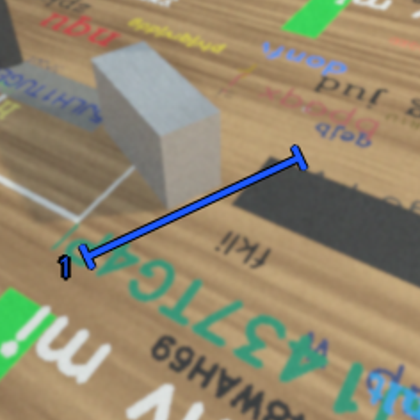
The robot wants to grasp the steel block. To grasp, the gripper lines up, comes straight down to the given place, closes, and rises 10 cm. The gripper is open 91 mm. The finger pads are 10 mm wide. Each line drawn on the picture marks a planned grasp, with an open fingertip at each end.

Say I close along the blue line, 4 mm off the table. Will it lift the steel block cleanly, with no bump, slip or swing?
No.
